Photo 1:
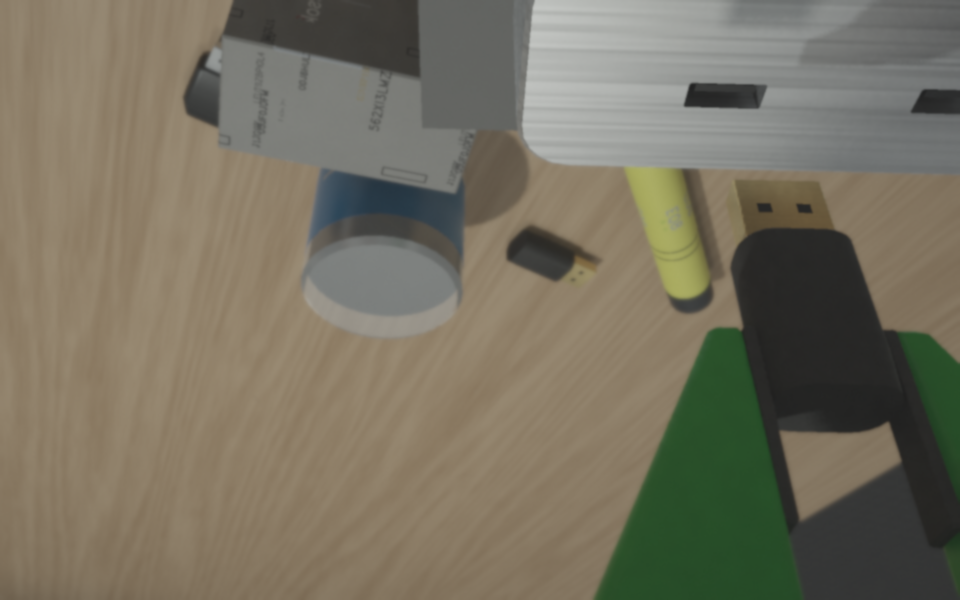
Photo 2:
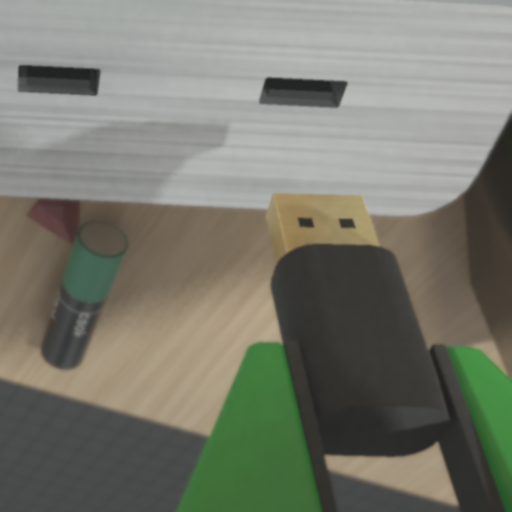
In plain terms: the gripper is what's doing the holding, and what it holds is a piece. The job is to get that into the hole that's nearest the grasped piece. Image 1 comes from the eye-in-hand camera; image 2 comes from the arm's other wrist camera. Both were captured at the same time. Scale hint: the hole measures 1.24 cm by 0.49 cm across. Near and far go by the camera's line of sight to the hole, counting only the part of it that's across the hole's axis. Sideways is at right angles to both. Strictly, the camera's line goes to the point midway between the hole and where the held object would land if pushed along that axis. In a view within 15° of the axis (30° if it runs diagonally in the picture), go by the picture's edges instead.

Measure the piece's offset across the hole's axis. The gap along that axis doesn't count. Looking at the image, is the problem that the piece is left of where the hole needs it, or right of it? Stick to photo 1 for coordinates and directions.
It's right of it.

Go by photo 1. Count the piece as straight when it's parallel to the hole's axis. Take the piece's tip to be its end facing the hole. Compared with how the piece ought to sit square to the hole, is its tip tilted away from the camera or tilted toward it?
Away from the camera

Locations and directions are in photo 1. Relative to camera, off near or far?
Near

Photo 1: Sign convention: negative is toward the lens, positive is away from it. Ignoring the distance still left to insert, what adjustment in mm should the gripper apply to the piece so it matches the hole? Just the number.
0.9
